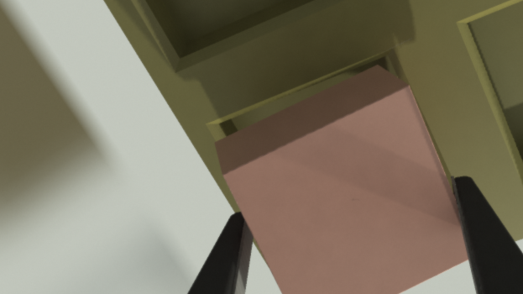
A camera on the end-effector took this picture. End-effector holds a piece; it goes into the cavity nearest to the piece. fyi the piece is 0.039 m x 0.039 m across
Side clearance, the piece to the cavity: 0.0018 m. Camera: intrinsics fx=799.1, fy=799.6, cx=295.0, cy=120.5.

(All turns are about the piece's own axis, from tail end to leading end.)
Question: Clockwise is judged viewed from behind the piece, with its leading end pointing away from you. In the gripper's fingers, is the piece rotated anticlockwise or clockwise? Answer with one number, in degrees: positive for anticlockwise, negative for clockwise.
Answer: 12
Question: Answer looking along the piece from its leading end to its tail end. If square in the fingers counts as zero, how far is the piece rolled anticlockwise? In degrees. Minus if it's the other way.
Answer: -12
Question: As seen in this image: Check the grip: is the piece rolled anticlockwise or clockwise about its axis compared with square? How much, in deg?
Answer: anticlockwise, 12°
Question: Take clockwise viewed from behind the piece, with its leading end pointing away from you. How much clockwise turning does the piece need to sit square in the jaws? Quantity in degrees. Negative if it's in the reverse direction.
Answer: 12
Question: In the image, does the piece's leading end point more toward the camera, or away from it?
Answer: away
